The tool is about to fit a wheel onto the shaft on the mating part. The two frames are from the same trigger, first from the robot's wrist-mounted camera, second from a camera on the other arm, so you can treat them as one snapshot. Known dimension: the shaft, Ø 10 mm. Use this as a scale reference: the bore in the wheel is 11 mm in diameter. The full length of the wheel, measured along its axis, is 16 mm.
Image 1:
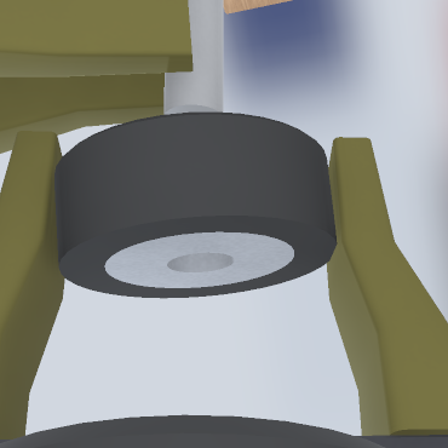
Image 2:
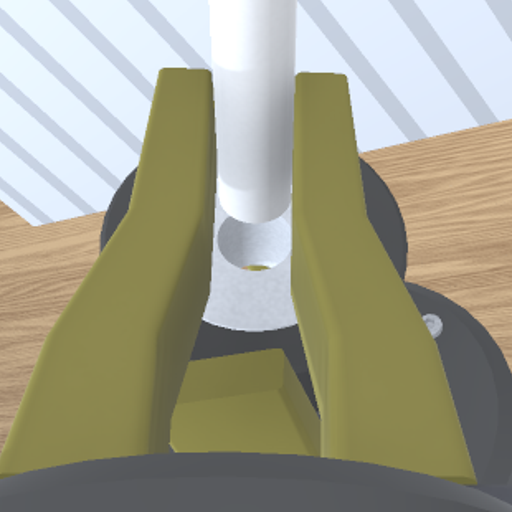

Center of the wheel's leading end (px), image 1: [193, 171]
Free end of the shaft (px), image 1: [193, 118]
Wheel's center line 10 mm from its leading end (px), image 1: [198, 228]
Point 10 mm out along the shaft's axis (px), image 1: [193, 174]
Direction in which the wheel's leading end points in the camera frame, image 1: [-0.10, -0.97, 0.20]
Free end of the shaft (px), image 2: [255, 195]
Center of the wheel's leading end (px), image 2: [255, 238]
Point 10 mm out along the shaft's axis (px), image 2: [255, 240]
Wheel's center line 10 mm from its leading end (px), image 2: [255, 274]
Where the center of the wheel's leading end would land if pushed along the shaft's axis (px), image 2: [254, 195]
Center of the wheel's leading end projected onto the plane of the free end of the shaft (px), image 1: [193, 118]
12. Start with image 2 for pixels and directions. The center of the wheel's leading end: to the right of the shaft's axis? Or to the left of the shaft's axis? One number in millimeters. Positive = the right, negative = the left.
-0.1
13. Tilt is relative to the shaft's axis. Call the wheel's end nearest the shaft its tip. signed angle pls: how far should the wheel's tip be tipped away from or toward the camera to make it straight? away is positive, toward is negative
+5.0°
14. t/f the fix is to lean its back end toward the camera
true
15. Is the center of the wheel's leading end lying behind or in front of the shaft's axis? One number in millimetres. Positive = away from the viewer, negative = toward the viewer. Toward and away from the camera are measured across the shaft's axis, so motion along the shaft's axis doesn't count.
0.0
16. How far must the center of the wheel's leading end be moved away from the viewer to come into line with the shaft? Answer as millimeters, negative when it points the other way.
0.0
